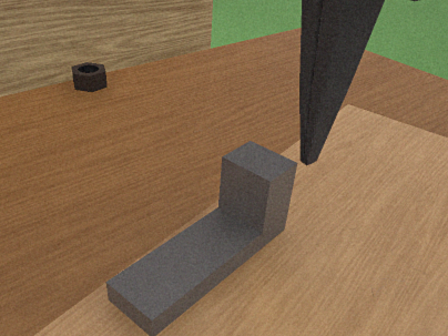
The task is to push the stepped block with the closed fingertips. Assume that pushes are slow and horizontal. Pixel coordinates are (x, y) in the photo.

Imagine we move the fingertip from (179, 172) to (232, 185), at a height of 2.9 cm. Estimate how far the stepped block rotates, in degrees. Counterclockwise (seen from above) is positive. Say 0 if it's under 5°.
-11

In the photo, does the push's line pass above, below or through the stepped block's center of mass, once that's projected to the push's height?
Above it

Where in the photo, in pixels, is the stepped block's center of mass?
(225, 226)

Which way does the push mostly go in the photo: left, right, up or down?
right
